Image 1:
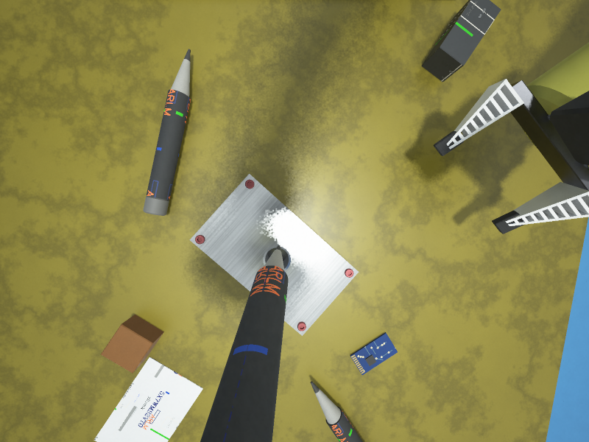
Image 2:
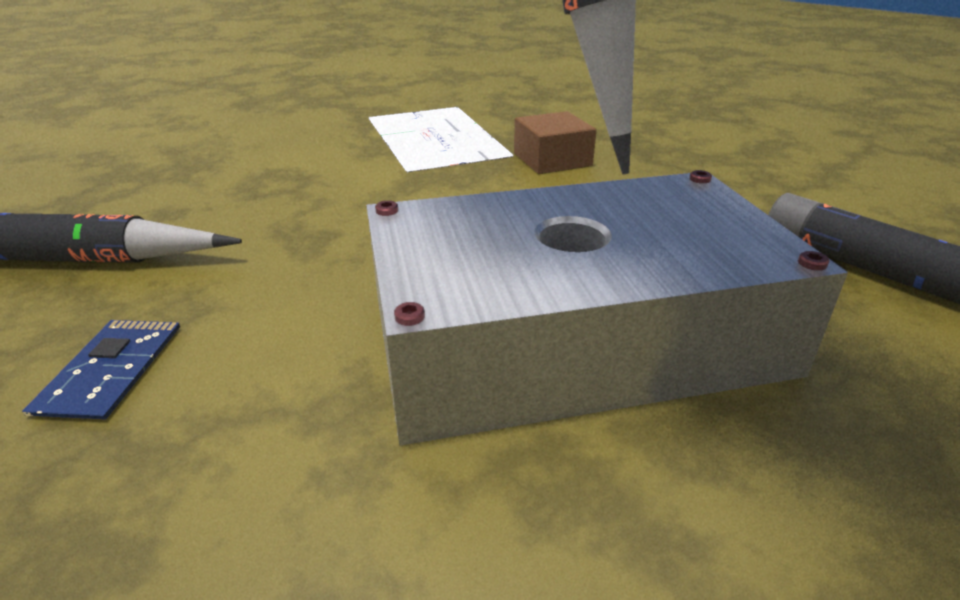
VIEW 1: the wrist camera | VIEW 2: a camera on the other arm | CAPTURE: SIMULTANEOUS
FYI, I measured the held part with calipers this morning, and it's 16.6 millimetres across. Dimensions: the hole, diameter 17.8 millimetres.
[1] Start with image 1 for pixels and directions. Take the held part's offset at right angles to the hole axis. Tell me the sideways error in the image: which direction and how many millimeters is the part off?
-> Right, 1.6 mm
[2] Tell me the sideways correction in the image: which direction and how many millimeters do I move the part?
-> Left, 1.6 mm
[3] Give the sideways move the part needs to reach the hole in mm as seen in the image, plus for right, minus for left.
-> -1.6 mm
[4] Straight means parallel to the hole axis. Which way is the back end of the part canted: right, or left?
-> It's canted left.
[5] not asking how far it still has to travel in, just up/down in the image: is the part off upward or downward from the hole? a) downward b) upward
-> b
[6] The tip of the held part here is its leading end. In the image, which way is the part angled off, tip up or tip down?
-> Tip up
